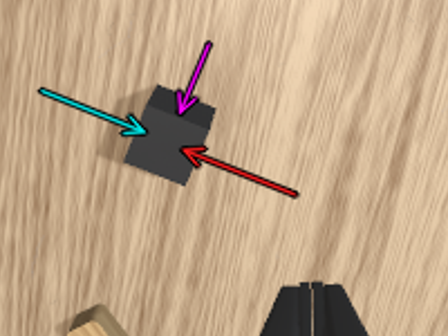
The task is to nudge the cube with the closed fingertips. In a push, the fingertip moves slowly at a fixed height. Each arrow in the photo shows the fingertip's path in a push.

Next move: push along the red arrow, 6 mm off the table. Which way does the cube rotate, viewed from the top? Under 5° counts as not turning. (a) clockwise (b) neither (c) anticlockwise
a
